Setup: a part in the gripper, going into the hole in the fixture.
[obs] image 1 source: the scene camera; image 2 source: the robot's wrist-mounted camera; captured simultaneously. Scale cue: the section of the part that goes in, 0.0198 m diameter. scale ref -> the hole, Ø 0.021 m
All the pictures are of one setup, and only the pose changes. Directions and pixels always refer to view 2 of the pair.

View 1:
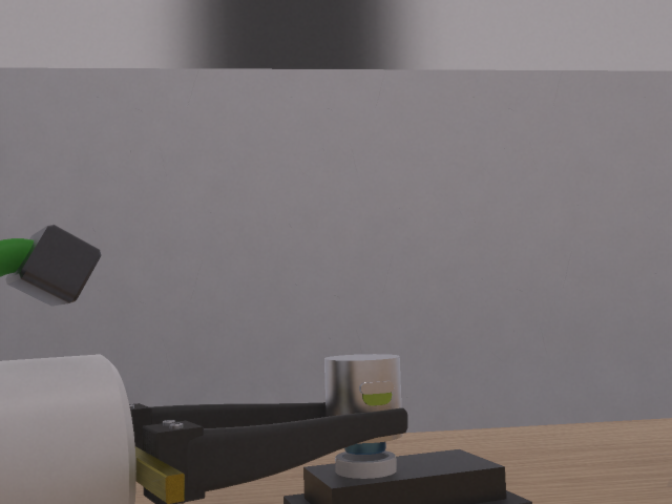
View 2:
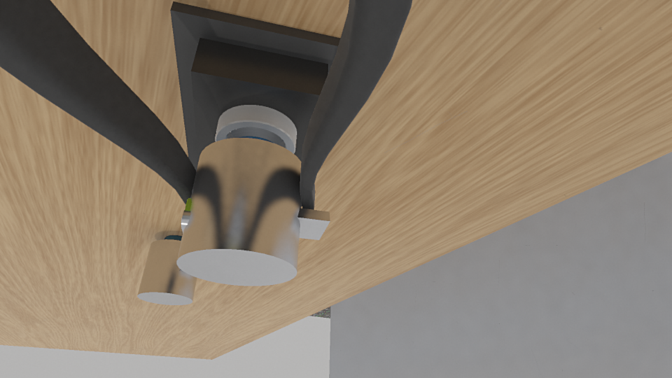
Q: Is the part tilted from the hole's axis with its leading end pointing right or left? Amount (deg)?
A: 0 degrees
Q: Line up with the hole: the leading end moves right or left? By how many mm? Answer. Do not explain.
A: 0.0 mm
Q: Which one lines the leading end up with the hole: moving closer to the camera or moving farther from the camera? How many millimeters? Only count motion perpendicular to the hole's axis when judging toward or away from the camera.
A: 0.0 mm
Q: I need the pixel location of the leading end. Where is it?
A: [254, 151]
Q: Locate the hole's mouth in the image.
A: [255, 146]
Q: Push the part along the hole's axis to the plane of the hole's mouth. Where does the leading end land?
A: [255, 146]
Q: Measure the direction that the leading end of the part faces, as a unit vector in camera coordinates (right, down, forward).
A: [0.02, -0.87, 0.49]

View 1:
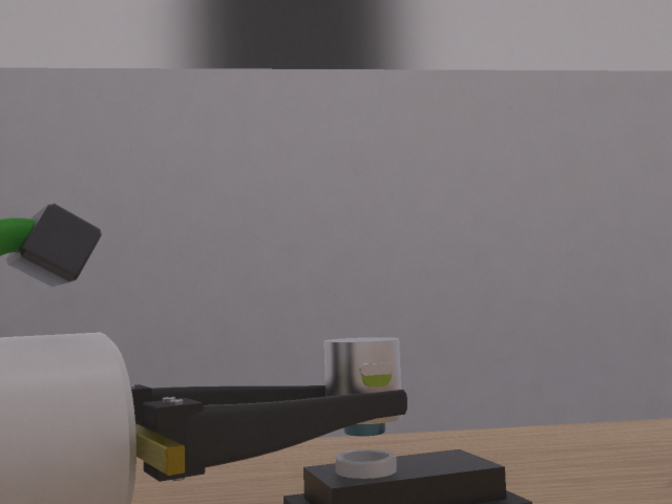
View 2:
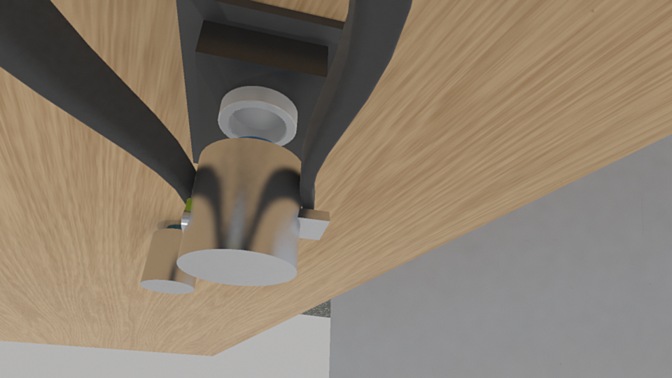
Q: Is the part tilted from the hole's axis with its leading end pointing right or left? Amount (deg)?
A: 0 degrees
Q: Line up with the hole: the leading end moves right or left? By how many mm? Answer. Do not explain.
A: Left, 0.3 mm
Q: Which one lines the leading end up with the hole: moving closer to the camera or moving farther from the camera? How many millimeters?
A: Closer, 0.2 mm
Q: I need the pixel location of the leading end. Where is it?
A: [254, 151]
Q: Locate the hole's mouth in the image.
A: [257, 127]
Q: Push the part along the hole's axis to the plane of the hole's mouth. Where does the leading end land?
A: [258, 127]
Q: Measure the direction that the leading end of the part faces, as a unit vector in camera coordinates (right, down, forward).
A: [0.02, -0.87, 0.49]

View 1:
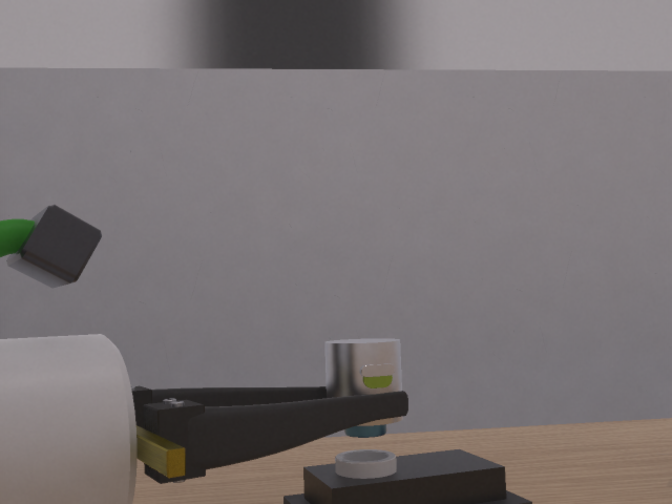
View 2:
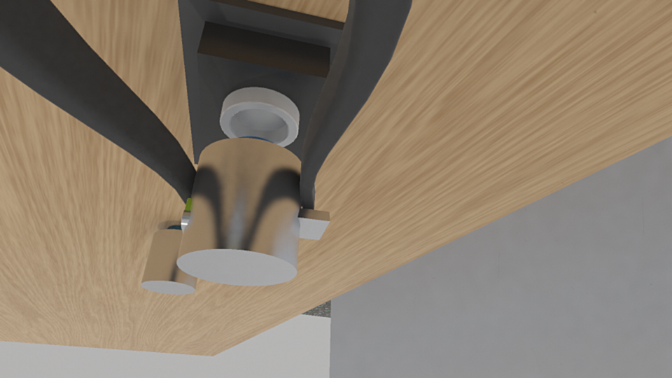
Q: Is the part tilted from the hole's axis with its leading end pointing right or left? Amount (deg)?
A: 0 degrees
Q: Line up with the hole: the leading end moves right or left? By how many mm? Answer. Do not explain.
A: Right, 0.4 mm
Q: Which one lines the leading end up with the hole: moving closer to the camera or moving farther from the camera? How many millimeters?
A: Closer, 0.4 mm
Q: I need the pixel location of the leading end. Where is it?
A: [254, 151]
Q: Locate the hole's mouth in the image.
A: [259, 128]
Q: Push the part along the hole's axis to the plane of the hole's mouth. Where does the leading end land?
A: [258, 128]
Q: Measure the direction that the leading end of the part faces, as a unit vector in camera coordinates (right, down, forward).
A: [0.02, -0.87, 0.49]
